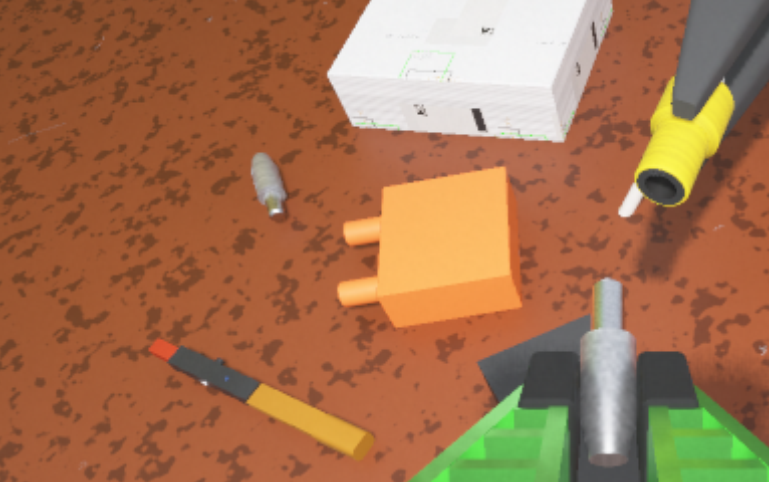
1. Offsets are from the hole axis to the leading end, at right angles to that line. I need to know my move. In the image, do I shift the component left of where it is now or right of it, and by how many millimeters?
Right of it, 1.4 mm
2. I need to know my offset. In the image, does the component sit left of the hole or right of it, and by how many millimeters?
Left of it, 1.4 mm
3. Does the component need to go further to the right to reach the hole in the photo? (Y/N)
Y
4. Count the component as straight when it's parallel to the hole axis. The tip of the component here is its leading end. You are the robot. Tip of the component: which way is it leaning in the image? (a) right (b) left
b
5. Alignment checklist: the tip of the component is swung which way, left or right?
left
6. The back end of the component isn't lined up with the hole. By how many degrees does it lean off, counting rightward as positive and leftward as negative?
+20.4°
